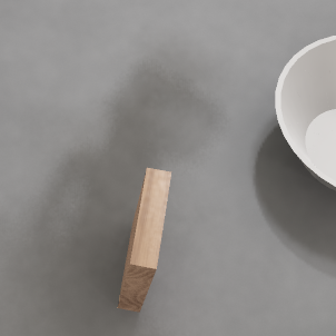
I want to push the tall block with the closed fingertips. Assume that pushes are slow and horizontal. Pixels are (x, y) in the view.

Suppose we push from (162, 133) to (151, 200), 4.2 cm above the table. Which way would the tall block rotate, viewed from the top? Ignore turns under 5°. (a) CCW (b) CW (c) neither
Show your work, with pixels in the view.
In the view, it goes mostly down.
The center of mass is at (143, 243). Projected to the push's height, it's at (144, 238).
The push's line passes through the center of mass.
Pushing down, through the center of mass, slides it with almost no turn.
Answer: c
